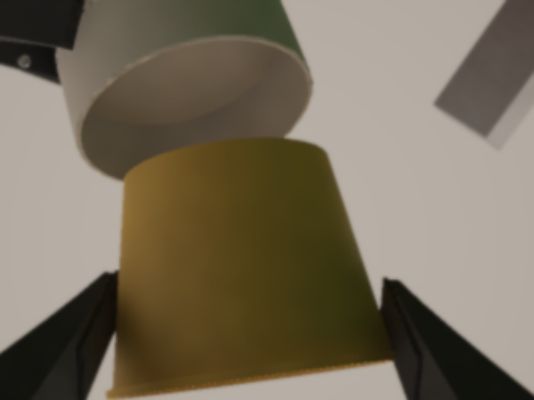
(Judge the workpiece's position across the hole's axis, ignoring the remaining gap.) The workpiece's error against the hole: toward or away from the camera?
Away
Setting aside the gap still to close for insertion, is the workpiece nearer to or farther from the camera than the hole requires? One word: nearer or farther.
farther
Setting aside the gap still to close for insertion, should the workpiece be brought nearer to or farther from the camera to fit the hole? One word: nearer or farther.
nearer
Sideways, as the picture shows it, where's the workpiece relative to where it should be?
Too far right
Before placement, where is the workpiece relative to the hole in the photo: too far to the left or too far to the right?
It's too far to the right.
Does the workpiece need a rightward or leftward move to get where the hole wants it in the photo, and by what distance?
Leftward, 2.8 mm
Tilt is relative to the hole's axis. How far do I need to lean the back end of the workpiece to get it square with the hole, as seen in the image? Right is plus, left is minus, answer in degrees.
10°
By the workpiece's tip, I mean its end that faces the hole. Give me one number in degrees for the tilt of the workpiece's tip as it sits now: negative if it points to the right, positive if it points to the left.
-10°
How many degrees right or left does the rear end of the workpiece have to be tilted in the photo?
10° right.
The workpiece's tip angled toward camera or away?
toward
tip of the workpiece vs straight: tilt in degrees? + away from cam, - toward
-12°
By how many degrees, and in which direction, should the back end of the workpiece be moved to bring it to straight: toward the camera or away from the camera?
12°, toward the camera
